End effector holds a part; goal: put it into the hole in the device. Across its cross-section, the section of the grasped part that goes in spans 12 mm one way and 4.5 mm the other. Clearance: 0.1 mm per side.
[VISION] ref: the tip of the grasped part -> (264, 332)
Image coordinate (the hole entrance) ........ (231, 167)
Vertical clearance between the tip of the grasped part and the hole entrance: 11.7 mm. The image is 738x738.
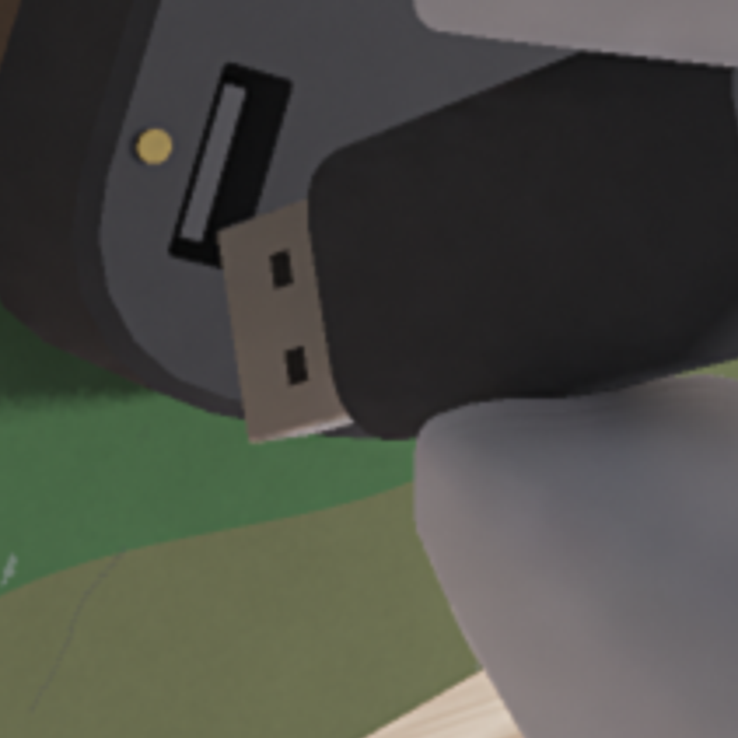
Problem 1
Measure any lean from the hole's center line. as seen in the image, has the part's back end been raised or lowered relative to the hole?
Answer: it's been raised.
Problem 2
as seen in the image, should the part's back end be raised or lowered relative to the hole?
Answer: it should be lowered.
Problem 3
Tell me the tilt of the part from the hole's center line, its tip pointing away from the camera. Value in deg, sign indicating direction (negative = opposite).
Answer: -6.4
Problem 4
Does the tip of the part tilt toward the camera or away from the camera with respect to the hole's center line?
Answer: Toward
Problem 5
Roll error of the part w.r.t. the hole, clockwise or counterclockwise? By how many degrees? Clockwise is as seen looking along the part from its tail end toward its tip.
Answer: 17.8° counterclockwise
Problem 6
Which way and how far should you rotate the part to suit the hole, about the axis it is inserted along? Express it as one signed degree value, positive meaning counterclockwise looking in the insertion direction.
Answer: -17.8°
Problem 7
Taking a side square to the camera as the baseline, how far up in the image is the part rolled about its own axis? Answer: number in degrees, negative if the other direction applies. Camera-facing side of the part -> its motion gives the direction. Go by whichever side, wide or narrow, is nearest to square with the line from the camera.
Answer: 9.6
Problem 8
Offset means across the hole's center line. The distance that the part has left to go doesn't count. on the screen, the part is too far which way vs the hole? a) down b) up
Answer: a
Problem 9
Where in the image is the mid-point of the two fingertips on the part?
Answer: (570, 208)
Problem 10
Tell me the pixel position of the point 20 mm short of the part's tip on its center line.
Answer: (486, 260)
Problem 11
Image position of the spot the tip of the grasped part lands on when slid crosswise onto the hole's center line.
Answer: (309, 183)
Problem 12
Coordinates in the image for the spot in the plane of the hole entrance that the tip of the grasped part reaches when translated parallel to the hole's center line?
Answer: (188, 306)
